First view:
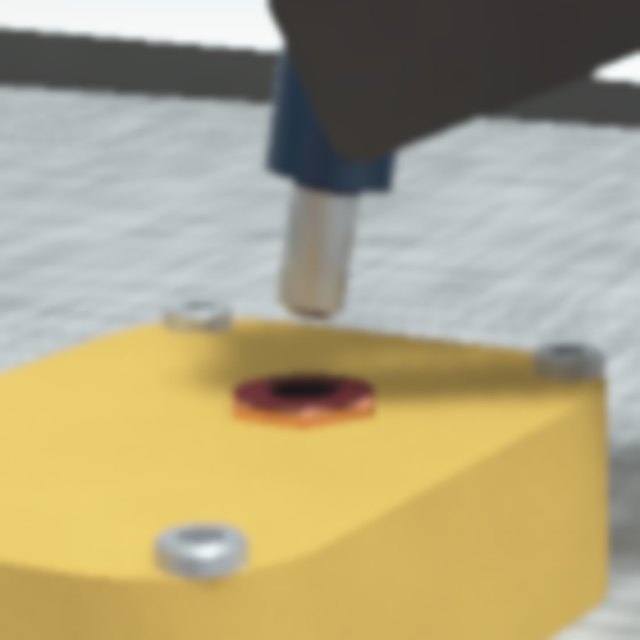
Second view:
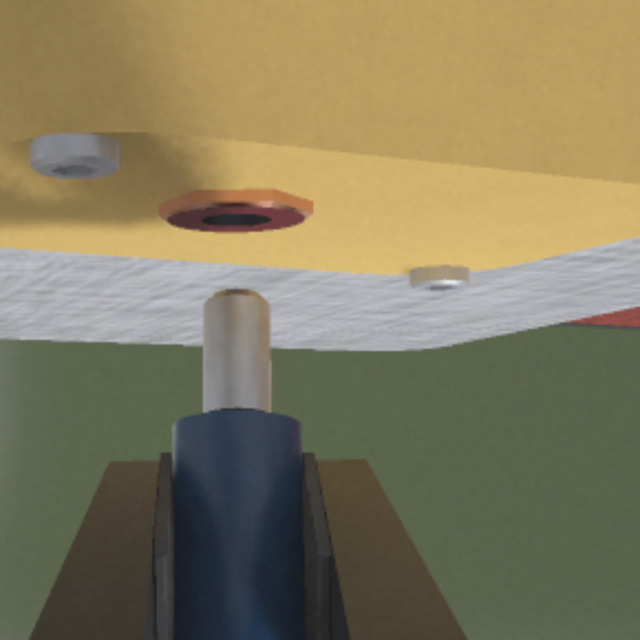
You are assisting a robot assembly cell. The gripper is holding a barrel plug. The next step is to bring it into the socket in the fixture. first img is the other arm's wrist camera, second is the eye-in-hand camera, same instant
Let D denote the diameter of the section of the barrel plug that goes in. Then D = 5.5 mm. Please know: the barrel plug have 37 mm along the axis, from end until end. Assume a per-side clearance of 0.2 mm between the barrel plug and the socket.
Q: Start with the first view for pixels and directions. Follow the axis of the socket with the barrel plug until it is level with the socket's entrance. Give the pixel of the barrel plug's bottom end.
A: (311, 391)
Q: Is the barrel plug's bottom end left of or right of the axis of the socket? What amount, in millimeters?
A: 1 mm right
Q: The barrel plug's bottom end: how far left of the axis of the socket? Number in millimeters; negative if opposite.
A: -1
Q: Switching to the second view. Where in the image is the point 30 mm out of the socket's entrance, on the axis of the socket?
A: (240, 586)
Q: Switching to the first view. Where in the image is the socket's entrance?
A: (303, 391)
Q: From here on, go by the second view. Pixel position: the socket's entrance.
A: (235, 219)
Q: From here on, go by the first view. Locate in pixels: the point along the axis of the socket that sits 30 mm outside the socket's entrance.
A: (287, 13)
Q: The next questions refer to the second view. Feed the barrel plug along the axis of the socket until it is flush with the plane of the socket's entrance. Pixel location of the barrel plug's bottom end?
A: (235, 218)
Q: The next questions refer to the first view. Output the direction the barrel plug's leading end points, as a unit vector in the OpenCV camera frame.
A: [-0.20, 0.92, 0.33]
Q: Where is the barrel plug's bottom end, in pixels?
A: (308, 312)
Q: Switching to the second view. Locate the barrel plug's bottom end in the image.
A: (236, 296)
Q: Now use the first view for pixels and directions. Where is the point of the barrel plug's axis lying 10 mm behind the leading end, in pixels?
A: (326, 190)
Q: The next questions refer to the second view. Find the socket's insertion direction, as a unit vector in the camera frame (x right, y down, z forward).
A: [0.00, -0.99, 0.16]
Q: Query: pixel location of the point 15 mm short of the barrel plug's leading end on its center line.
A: (237, 475)
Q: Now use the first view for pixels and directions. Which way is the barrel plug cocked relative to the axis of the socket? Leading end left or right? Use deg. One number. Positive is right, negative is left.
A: -10.6
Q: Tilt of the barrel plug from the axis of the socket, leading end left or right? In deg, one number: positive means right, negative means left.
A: -10.6
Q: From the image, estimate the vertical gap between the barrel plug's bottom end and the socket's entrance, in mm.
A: 7
